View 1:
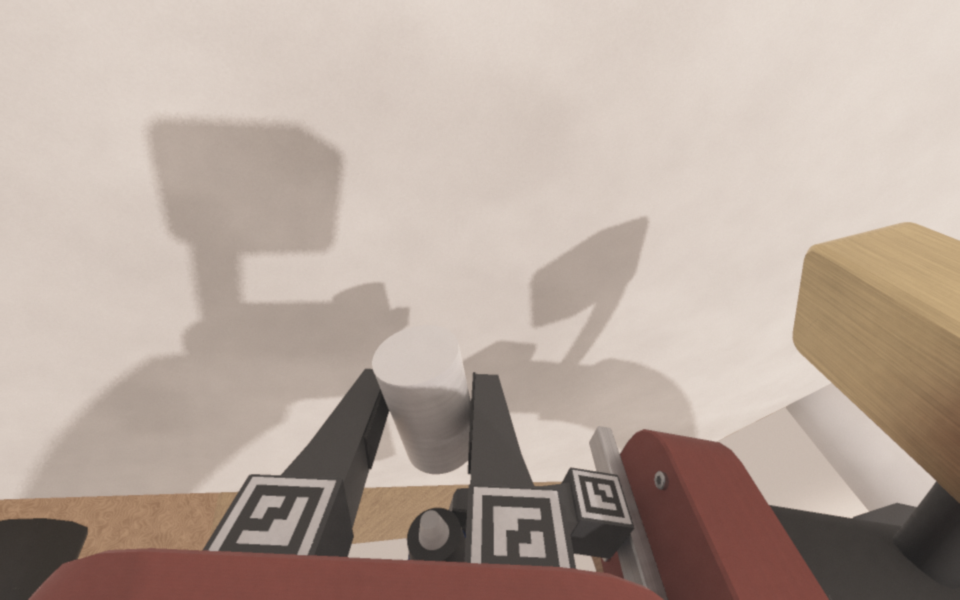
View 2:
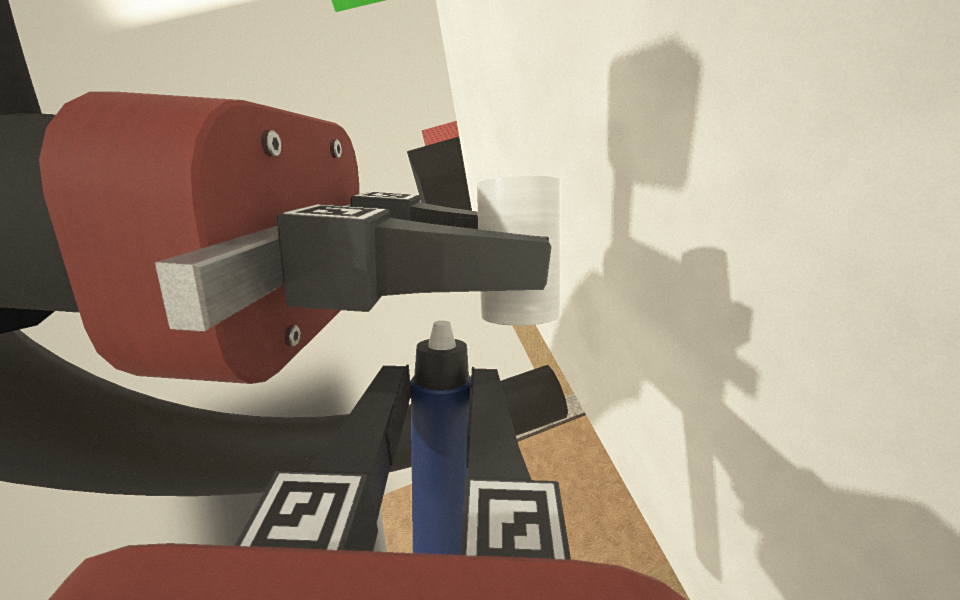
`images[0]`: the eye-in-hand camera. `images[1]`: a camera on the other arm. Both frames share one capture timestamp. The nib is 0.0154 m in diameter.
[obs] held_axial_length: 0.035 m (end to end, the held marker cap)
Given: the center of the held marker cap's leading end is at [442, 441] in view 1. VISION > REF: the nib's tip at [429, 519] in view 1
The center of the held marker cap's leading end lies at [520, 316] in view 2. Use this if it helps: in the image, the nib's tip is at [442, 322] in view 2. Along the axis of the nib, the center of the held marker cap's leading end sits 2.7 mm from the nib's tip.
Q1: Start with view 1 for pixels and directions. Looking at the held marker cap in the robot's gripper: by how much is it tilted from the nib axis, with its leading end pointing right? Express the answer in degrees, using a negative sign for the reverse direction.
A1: 3

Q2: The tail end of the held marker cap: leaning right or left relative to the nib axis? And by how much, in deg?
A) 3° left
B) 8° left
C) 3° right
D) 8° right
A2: A

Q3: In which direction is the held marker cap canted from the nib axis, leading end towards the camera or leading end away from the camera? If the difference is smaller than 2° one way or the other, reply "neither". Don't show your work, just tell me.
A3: away

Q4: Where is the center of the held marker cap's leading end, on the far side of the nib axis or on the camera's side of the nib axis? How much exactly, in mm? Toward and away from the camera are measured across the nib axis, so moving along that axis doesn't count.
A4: 19.6 mm to the far side

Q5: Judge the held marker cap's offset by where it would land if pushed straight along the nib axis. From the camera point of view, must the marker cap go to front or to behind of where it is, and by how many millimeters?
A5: To front, 19.6 mm

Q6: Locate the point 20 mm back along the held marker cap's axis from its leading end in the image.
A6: [428, 394]

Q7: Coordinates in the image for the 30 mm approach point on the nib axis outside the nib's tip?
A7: [407, 438]

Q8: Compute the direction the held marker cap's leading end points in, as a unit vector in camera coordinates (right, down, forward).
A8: [0.13, 0.82, 0.56]

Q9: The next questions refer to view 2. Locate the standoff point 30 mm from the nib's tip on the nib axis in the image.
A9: [442, 209]

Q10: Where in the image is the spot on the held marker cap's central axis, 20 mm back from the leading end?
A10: [519, 240]

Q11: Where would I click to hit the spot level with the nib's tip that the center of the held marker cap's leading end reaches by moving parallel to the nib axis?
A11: [519, 326]

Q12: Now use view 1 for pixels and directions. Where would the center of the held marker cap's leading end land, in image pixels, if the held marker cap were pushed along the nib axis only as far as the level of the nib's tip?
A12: [443, 447]
